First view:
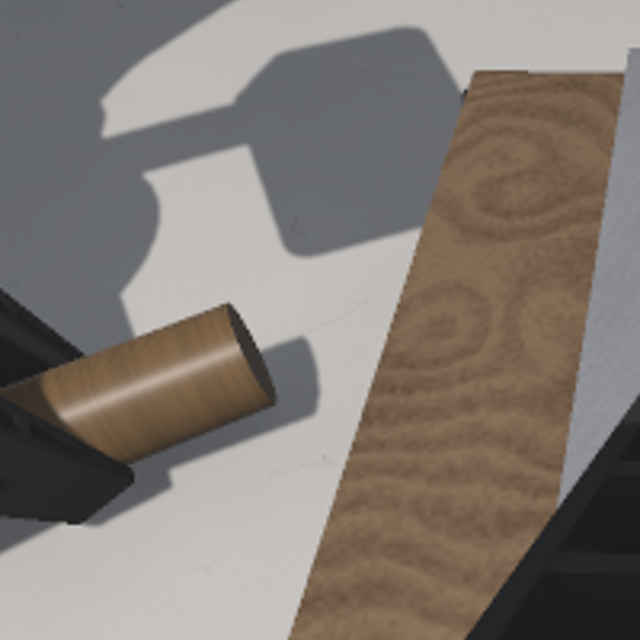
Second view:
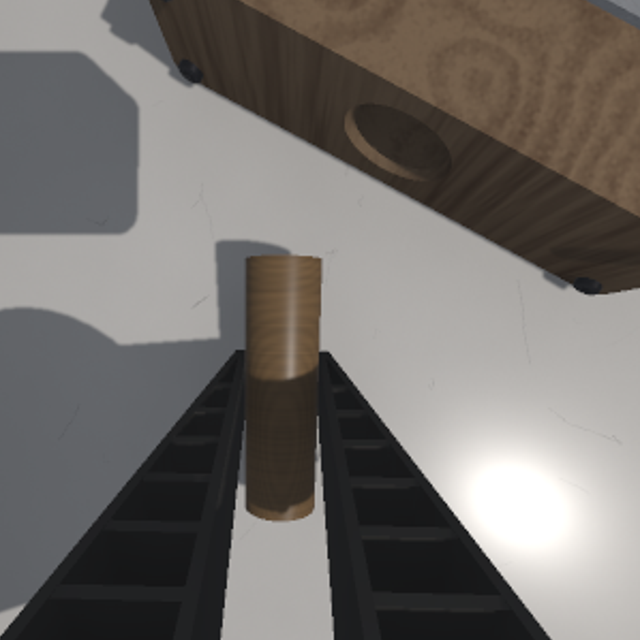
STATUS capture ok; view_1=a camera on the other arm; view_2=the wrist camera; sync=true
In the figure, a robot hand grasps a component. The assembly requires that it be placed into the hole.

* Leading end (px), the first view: (252, 354)
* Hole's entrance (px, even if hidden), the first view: (429, 380)
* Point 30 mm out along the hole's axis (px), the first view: (224, 379)
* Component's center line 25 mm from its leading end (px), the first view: (86, 419)
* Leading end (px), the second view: (283, 258)
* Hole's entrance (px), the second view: (396, 145)
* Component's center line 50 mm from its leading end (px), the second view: (280, 465)
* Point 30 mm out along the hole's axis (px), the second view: (327, 273)
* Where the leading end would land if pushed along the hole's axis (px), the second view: (349, 134)
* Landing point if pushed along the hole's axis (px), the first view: (449, 355)

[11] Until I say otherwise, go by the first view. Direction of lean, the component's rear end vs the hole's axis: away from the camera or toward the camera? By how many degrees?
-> Toward, 15°

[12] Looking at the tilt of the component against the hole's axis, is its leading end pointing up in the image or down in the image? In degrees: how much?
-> Up, 24°

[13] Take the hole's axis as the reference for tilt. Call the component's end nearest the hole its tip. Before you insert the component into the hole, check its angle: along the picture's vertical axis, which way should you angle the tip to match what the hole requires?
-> Down

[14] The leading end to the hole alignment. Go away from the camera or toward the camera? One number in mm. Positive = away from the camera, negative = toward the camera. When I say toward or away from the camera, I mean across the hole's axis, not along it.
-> -11

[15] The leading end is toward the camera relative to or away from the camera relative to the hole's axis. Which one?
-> Away

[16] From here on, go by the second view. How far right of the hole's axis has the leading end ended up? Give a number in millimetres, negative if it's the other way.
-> -10
